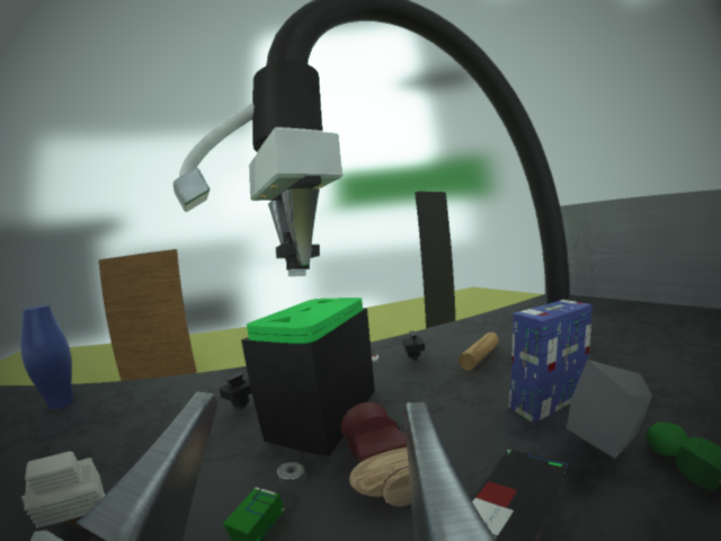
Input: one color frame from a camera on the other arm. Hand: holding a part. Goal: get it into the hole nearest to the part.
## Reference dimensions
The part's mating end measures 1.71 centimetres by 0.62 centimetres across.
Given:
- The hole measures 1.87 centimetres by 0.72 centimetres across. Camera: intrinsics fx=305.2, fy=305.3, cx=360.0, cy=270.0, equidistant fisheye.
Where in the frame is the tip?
[298, 276]
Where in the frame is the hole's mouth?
[306, 309]
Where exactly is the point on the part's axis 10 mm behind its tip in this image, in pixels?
[298, 264]
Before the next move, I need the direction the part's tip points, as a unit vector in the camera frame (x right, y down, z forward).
[0.05, 1.00, -0.04]
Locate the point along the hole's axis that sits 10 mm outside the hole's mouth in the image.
[305, 298]
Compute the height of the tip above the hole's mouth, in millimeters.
30 mm
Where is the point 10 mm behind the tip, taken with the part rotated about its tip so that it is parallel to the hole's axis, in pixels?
[297, 264]
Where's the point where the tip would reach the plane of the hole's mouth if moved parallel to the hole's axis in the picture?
[302, 311]
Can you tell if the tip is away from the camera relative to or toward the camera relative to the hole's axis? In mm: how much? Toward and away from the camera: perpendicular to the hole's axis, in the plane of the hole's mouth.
Unclear from this view: somewhere between 25 mm toward and 2 mm toward. A closer look or another angle would help.
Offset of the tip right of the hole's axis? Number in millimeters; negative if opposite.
-4
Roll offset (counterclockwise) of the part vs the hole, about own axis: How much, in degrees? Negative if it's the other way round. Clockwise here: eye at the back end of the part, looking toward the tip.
-38
